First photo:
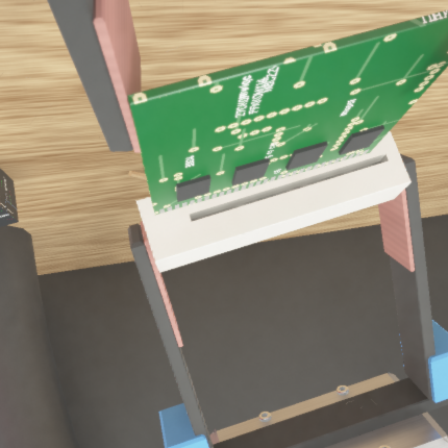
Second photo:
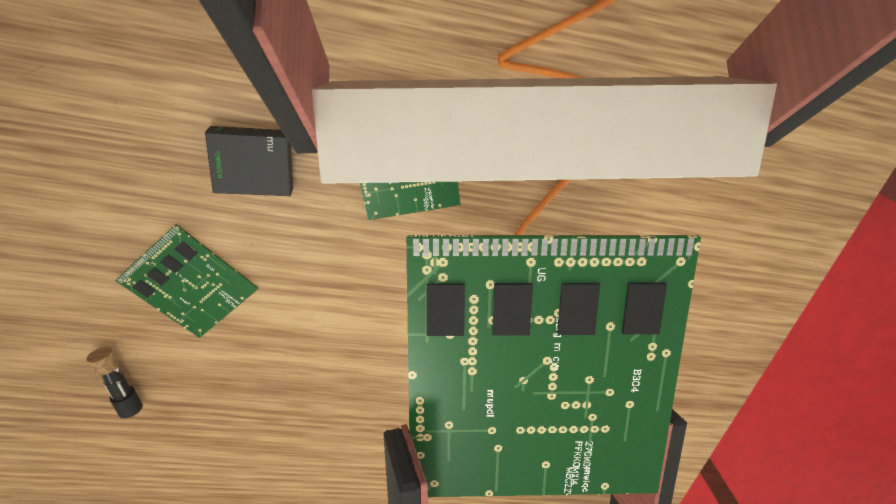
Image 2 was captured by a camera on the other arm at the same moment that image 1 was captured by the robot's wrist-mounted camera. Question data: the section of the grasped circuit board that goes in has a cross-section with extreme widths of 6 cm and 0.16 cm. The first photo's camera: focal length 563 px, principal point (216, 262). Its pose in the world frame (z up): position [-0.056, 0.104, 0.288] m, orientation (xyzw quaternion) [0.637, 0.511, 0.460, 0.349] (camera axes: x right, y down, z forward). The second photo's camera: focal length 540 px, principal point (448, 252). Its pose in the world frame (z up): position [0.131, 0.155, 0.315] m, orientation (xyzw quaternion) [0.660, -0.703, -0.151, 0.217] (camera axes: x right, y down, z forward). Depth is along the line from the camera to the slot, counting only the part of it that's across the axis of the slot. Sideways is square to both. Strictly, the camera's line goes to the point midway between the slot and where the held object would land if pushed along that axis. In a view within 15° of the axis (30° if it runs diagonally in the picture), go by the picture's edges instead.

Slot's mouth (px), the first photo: (290, 187)
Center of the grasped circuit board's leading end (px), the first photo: (263, 180)
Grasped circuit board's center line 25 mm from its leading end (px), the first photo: (278, 146)
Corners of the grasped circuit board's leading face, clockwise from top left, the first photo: (156, 208), (364, 148), (366, 154), (158, 214)
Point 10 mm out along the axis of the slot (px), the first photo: (295, 174)
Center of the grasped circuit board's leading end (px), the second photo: (554, 235)
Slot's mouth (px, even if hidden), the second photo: (508, 168)
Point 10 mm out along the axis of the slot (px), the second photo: (507, 218)
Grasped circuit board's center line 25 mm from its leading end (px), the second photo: (545, 345)
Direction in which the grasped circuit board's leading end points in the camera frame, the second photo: [0.01, -0.95, -0.32]
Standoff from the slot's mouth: 14 mm
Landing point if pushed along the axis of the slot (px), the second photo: (558, 168)
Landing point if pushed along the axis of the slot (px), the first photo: (258, 197)
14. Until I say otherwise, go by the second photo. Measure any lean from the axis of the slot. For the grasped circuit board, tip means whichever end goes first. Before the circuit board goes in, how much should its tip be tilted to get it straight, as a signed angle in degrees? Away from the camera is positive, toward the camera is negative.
-3°
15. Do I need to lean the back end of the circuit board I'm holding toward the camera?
No.
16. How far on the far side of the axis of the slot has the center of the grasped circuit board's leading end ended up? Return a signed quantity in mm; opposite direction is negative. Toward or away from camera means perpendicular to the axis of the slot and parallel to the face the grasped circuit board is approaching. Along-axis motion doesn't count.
+2
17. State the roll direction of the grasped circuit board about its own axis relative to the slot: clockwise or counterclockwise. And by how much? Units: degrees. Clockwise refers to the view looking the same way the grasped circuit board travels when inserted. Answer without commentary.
1 degree clockwise
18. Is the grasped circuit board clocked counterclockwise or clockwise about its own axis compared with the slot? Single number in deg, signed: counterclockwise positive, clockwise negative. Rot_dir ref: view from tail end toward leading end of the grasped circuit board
-1
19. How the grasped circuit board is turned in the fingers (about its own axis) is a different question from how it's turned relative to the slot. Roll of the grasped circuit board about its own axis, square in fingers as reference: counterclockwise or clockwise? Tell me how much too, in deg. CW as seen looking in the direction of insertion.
15 degrees counterclockwise
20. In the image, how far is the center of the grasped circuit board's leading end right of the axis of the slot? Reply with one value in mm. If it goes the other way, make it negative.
+10
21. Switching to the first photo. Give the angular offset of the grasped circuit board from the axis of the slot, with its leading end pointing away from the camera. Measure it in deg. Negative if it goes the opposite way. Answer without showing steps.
+1
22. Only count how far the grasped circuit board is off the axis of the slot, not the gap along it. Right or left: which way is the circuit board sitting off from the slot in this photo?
left
